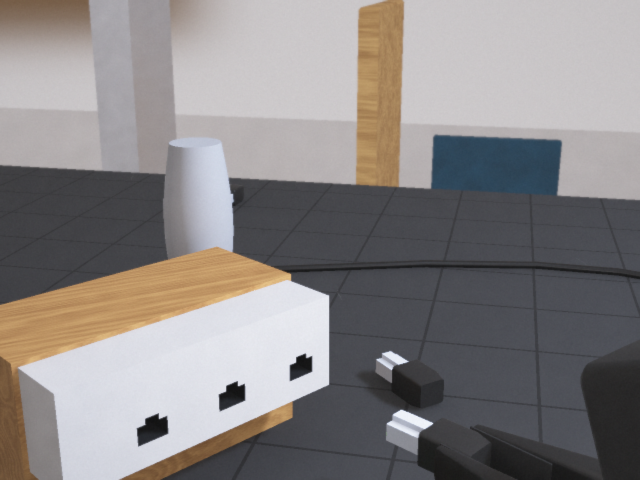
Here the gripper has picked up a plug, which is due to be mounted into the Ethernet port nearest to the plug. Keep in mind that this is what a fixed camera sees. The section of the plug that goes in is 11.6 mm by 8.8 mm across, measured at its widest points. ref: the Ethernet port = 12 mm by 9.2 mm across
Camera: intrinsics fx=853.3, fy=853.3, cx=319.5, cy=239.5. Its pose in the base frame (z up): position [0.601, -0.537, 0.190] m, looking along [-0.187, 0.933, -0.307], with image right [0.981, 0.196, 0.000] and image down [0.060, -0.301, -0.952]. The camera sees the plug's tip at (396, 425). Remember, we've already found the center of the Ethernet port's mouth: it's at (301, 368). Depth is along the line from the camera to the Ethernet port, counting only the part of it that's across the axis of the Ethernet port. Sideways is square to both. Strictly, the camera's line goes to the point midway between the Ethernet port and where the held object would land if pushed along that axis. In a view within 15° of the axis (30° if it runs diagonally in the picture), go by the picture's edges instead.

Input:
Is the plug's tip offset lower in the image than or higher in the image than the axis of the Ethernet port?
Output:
lower

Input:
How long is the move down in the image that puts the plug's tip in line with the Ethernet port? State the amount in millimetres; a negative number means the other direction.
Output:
-4

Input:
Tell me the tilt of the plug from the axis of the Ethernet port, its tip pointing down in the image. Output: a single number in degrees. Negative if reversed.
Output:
2

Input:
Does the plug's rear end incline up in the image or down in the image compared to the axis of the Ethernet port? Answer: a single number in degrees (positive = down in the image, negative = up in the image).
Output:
-2

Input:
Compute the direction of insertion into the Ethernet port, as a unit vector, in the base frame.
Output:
[-0.82, 0.57, 0.00]

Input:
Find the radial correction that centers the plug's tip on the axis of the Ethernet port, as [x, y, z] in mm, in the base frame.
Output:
[-3.7, -5.3, 9.4]

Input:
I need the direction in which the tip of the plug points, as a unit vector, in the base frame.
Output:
[-0.85, 0.53, 0.00]

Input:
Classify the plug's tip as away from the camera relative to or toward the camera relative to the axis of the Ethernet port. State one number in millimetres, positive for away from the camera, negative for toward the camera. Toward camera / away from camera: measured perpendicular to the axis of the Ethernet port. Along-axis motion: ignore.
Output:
11

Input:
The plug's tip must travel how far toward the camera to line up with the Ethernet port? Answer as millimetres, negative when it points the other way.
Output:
11

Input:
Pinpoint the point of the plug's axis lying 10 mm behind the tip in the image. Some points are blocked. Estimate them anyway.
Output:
(418, 435)

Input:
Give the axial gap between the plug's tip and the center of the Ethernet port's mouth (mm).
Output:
43

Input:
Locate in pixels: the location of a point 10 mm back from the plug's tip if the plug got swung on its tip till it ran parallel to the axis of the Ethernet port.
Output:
(417, 436)

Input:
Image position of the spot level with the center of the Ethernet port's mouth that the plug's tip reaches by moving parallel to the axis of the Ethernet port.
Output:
(313, 384)
